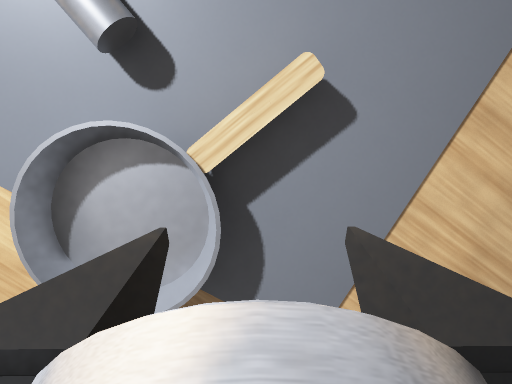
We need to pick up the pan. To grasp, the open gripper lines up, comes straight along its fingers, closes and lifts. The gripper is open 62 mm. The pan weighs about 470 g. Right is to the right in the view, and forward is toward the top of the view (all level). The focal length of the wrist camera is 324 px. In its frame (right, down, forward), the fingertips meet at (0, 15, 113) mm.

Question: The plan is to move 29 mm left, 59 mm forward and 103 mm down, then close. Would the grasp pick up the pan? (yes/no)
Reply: no

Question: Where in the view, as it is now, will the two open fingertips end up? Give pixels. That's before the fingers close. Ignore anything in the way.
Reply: (160, 94) and (259, 93)

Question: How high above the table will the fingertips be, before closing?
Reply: 51 mm
